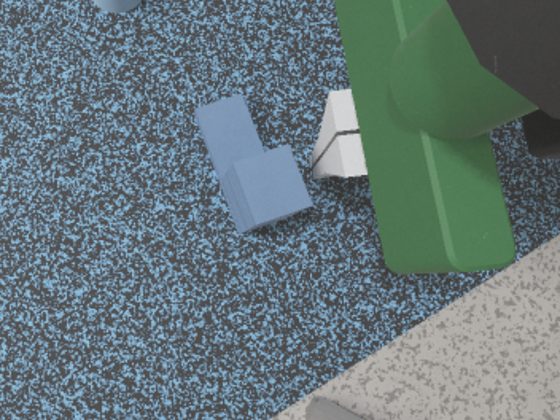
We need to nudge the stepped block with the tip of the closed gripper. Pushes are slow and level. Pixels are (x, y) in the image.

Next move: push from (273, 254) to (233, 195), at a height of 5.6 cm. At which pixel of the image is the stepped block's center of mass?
(255, 181)

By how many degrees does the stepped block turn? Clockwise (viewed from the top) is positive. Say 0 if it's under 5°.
29
